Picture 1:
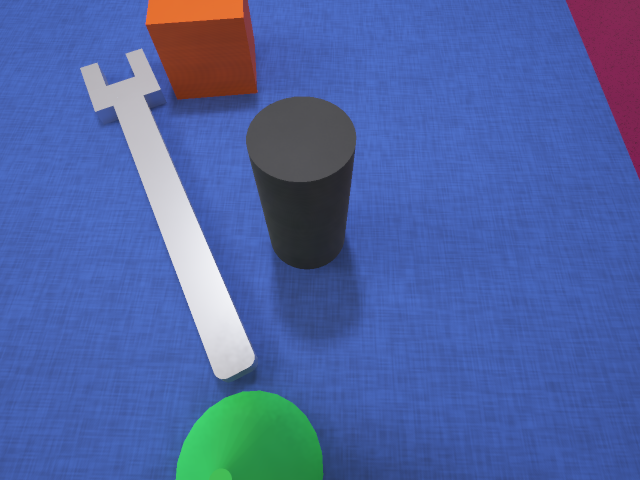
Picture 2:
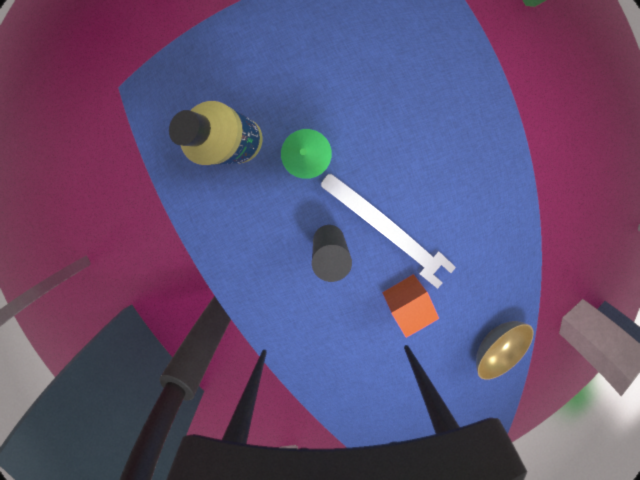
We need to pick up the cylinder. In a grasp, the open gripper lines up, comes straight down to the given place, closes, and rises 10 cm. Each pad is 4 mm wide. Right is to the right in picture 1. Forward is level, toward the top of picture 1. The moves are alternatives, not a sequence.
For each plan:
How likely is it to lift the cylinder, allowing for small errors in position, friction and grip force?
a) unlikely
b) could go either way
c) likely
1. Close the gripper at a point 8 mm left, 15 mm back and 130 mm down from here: c
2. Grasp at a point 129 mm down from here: a
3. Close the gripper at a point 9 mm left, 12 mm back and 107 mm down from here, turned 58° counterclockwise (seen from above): a
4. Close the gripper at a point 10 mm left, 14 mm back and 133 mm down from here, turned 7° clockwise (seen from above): c
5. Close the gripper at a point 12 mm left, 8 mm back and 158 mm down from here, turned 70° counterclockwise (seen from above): c
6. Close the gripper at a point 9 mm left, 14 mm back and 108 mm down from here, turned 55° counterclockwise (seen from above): a
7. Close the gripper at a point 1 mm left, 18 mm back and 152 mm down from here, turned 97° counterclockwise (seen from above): b
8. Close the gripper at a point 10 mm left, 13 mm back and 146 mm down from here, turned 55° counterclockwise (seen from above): c
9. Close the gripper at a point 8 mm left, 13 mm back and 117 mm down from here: c
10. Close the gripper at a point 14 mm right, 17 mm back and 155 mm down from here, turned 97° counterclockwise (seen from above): a
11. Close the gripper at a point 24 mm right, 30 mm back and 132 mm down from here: a
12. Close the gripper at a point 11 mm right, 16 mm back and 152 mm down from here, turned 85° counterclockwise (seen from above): a
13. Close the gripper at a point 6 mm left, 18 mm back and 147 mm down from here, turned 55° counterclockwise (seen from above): c
